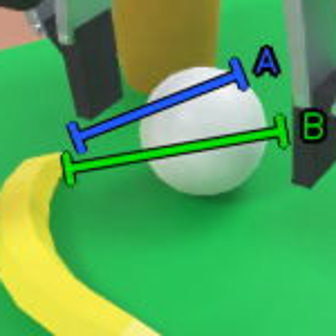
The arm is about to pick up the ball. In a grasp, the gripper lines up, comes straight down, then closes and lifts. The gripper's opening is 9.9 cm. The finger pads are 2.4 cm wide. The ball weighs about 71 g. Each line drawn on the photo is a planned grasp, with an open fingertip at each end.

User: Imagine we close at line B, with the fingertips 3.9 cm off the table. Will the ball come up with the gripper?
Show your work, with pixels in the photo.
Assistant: Open fingertips: (68, 168) and (281, 131)
Way in: clear.
The fingers overlap it by 1.8 cm from their tips.
They meet a corner or a slope.
That's too steep for friction to hold.
Answer: No
